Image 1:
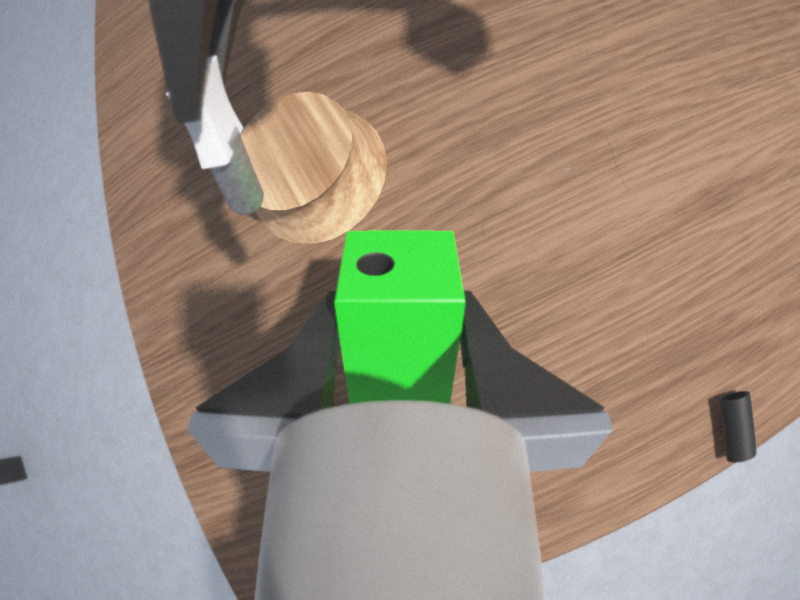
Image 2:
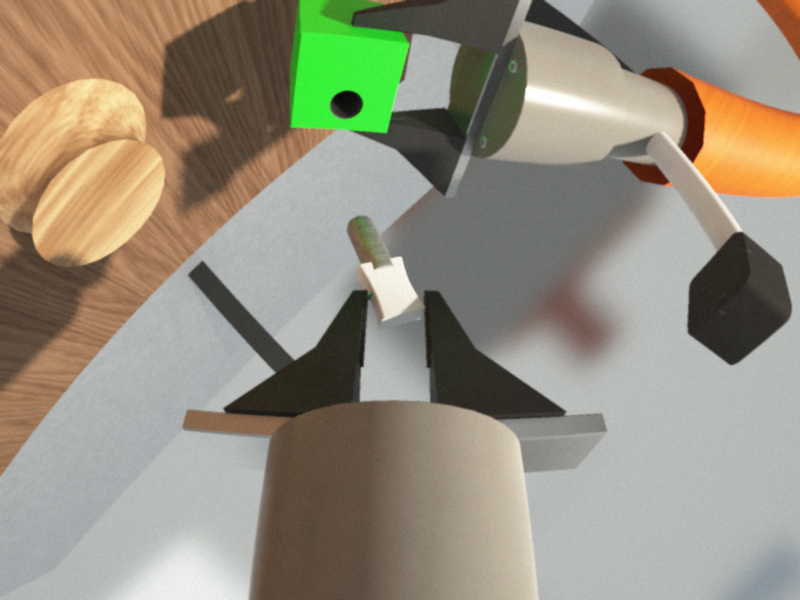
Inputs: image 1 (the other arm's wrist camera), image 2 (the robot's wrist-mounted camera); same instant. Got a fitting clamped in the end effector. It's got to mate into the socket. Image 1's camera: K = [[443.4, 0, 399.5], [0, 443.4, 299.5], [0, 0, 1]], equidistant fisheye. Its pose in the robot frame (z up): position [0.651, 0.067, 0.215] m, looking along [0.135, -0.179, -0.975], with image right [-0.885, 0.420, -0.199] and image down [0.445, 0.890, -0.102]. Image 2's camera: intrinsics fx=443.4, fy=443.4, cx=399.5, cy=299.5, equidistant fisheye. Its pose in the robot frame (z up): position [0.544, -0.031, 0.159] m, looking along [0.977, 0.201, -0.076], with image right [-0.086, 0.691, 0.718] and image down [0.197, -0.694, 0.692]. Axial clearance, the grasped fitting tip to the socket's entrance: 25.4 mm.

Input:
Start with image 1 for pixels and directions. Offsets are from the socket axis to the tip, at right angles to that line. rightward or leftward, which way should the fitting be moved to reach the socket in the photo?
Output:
rightward
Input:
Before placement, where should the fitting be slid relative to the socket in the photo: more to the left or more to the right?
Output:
It should be slid more to the right.
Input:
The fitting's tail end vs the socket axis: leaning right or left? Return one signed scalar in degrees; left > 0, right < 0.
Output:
8
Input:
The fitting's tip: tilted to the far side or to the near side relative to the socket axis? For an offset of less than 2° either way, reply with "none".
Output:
Far side
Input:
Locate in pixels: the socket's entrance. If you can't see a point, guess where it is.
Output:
(375, 263)
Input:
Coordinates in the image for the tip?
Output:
(248, 204)
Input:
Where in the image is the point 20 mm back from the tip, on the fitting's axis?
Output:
(222, 145)
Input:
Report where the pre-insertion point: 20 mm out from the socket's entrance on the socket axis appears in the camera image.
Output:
(373, 206)
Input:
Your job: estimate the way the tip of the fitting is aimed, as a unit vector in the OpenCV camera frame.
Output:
[0.09, 0.56, 0.82]
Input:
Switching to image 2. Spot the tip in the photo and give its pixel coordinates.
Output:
(358, 223)
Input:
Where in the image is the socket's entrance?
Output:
(346, 104)
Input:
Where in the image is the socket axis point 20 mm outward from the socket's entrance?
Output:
(352, 134)
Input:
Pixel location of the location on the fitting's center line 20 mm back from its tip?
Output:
(379, 268)
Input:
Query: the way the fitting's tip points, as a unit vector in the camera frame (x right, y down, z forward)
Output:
[-0.39, -0.82, 0.42]
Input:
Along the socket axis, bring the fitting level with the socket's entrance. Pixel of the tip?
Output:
(350, 179)
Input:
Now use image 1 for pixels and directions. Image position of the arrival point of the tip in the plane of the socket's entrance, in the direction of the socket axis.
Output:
(265, 278)
